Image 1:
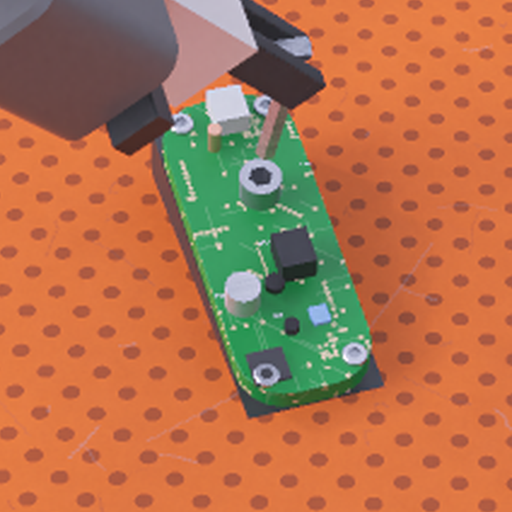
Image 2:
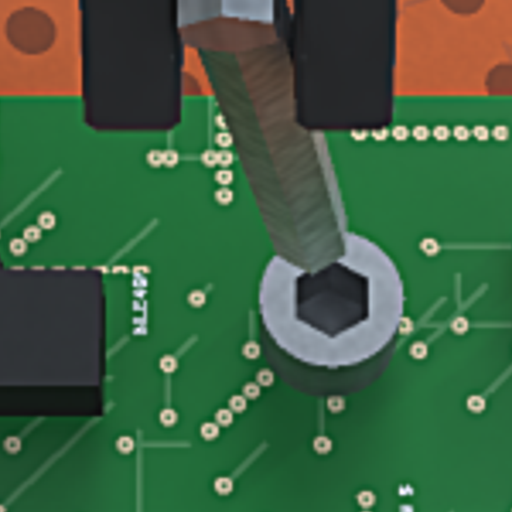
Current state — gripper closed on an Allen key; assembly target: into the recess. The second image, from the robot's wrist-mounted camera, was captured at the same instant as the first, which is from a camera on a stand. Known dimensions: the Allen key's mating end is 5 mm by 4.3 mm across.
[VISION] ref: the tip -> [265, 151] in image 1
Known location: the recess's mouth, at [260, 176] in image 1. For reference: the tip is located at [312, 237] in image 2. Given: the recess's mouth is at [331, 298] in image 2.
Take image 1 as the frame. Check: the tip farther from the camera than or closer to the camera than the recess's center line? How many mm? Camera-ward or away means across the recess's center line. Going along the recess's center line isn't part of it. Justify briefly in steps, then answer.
Image 1: tip at [265, 151], recess at [260, 176]
Image 2: tip at [312, 237], recess at [331, 298]
Let g be the gap along the axis, d the offset away from image 1's camera, and s the offset to the right in image 1
s ≈ 0.8 mm
In image 1 it looks 5.5 mm out along the axis: 0.56 g + 0.83 d = 5.5
In image 2 it looks -1.6 mm across the axis (right is positive): 0.98 d - 0.21 s = -1.6
Solving: g = 12.0 mm, d = -1.5 mm
Answer: 1.5 mm closer

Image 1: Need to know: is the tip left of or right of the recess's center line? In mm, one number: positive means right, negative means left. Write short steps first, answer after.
Tip at [265, 151], recess at [260, 176]
Gap along the axis ≈ 12.0 mm
Pushed straight in, it lands at [263, 181]
Its miss has a component of 3.5 px right
Scale that way ≈ 4.42 px/mm
Offset = 3.5 / 4.42 = 0.8 mm
Answer: 0.8

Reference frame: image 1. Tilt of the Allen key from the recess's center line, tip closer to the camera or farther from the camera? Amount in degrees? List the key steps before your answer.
If it were straight, the Allen key would be seen about 35° from end-on
It's seen about 31° from end-on
Its rear end leans 35 - 31 = 4° closer to the camera, so its tip points farther from the camera
Answer: 4° farther

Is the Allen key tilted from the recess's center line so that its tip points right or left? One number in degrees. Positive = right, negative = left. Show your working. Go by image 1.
Tip at [265, 151]
30 mm back along its center line: [286, 82]
If it were straight, that would be at [269, 71]
The difference has a component of 18.2 px right
At about 4.7 px/mm, that's 18.2 / 4.7 = 3.9 mm
Its rear end leans asin(3.9 / 30) = 7° that way, so its tip points left
Answer: -7
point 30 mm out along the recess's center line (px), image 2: [350, 115]
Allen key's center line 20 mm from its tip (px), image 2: [280, 139]
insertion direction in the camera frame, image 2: [0.00, 0.31, 0.95]
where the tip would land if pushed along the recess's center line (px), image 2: [307, 302]

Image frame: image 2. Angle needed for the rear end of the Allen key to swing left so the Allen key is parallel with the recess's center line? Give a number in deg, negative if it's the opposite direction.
-6
